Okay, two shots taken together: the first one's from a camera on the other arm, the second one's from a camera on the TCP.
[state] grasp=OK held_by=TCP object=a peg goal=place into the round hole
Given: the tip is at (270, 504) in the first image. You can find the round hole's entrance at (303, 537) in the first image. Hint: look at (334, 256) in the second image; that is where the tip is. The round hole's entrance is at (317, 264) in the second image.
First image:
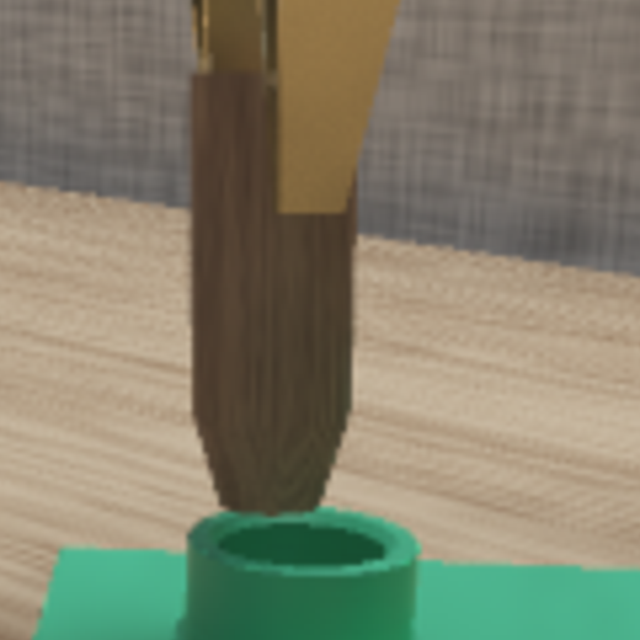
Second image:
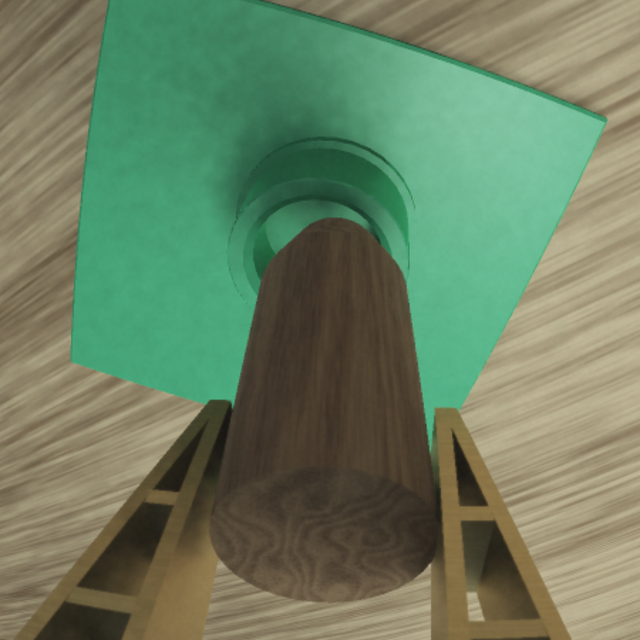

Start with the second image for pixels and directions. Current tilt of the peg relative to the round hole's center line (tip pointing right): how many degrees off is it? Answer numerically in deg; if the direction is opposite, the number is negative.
-3
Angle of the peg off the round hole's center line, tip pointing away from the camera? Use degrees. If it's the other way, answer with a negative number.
2
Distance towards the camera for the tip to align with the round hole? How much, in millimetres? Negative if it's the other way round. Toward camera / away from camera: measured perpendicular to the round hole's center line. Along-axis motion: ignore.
-6
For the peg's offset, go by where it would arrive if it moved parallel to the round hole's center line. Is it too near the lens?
Yes
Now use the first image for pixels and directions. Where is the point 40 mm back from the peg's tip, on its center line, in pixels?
(272, 281)
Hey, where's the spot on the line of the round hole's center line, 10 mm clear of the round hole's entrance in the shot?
(306, 484)
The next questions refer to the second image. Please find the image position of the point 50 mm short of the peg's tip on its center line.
(329, 412)
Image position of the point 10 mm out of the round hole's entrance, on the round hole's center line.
(312, 287)
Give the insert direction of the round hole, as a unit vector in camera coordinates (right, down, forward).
[0.08, -0.53, 0.85]
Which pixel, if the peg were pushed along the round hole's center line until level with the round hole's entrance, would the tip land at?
(336, 244)
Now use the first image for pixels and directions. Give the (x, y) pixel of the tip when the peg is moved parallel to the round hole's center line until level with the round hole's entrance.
(268, 531)
